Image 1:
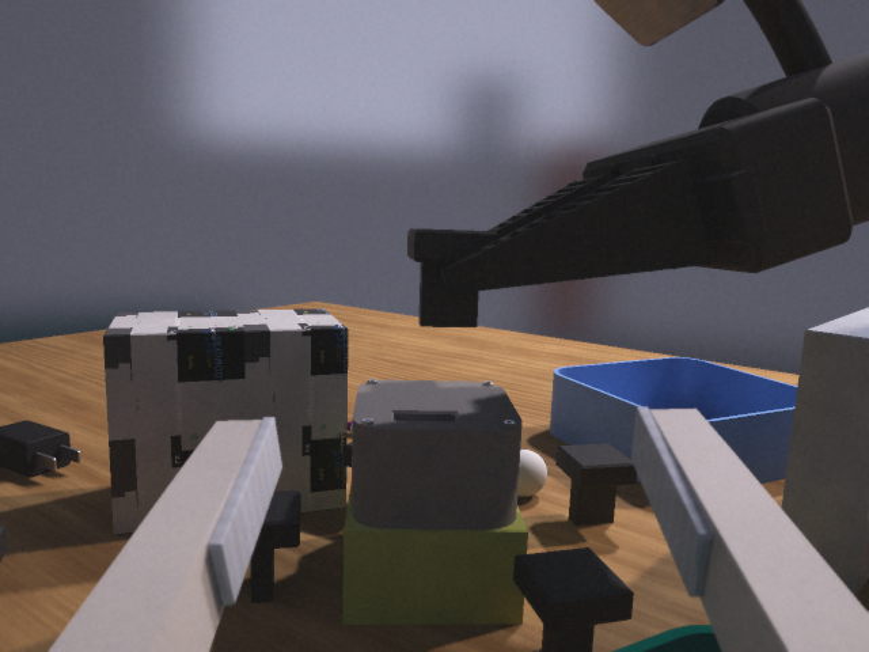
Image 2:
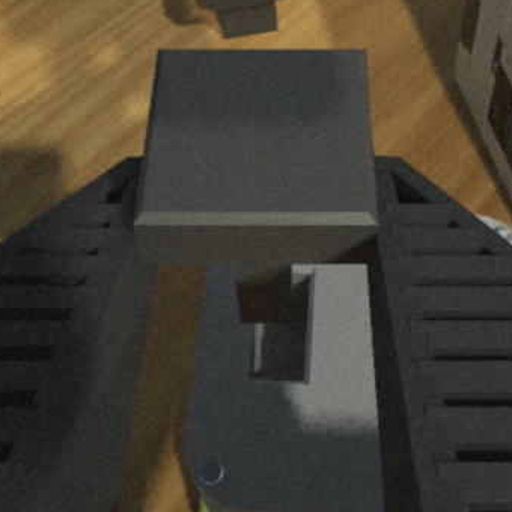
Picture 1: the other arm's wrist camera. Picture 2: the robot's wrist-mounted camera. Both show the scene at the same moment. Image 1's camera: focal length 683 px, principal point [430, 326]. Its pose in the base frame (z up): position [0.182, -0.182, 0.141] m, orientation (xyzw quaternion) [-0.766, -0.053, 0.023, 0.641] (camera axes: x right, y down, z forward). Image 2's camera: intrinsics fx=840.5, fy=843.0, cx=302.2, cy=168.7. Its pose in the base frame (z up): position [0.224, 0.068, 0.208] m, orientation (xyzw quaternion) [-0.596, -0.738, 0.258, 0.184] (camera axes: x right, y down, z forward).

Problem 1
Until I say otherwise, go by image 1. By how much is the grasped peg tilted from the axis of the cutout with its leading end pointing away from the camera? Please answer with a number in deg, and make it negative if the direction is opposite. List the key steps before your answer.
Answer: If it were straight, the grasped peg would be seen about 80° from end-on
It's seen about 82° from end-on
Its back end leans 82 - 80 = 2° away from the camera, so its leading end points toward the camera
Final answer: -2
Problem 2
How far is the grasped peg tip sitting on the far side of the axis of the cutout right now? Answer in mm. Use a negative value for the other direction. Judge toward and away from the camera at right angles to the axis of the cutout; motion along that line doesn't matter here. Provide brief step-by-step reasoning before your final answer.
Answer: Image 1: leading end at [447, 325], cutout at [425, 415]
Image 2: leading end at [267, 264], cutout at [280, 321]
Let g be the gap along the axis, d the offset away from image 1's camera, and s the offset to the right in image 1
s ≈ 6.5 mm
In image 1 it looks 30.4 mm out along the axis: 0.95 g + 0.3 d = 30.4
In image 2 it looks -0.8 mm across the axis (right is positive): 0.97 d - 0.26 s = -0.8
Solving: g = 31.7 mm, d = 0.9 mm
Final answer: 0.9
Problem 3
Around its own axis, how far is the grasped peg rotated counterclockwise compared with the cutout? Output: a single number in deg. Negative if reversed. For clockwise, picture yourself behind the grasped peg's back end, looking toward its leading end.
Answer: 3
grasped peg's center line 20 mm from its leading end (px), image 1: [449, 266]
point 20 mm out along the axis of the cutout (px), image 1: [427, 359]
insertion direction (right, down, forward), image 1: [-0.03, 0.98, 0.18]
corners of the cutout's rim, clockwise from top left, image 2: [258, 268], [310, 270], [303, 379], [247, 376]
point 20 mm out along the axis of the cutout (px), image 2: [273, 265]
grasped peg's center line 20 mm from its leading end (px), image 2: [262, 185]
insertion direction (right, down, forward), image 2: [0.04, 0.60, 0.80]
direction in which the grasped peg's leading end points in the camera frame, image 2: [0.00, 0.60, 0.80]
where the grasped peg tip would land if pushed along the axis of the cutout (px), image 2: [280, 355]
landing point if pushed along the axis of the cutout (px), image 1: [444, 415]
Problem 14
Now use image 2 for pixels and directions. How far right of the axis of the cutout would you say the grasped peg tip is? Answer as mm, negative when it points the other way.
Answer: -0.8
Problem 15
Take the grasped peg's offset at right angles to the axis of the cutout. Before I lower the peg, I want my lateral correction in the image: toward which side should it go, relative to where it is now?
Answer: The right.
